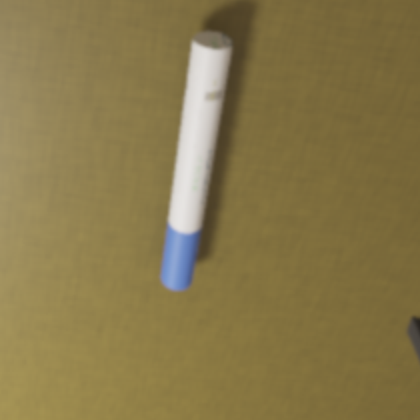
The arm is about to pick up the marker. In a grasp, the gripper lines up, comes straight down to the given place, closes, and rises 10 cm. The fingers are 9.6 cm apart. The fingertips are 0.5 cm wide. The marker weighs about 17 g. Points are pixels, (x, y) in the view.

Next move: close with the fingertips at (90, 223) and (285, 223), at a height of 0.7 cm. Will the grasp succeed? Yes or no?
Yes
